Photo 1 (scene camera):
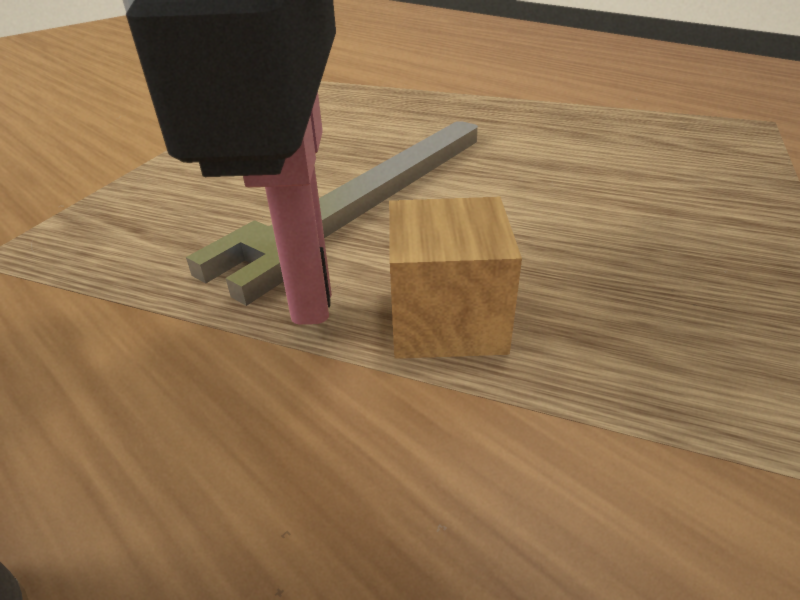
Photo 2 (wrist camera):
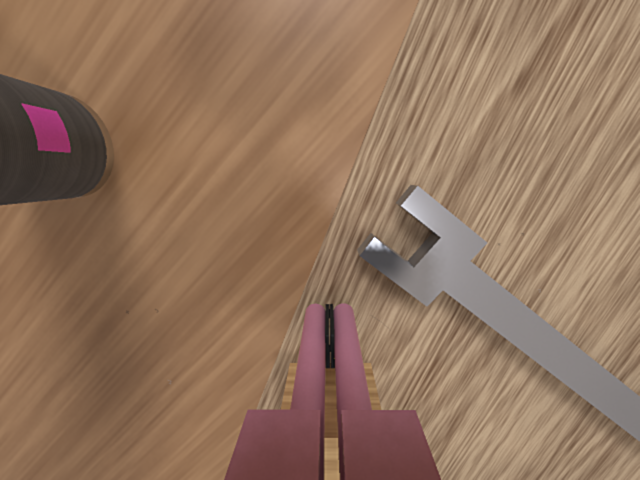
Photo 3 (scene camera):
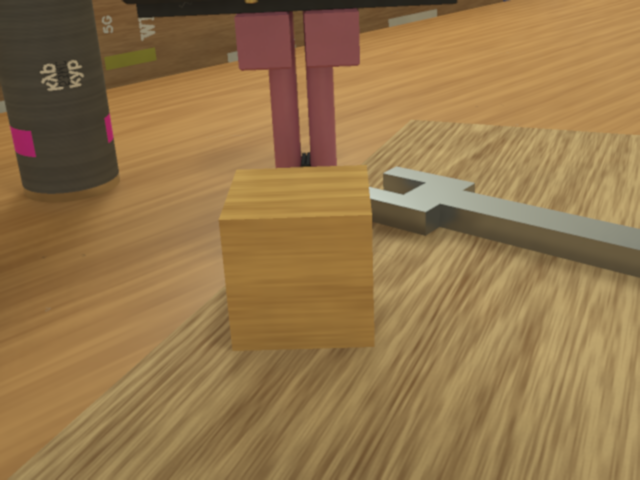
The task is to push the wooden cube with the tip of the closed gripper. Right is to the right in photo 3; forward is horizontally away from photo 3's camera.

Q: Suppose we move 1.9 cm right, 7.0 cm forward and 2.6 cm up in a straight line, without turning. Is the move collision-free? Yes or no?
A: Yes
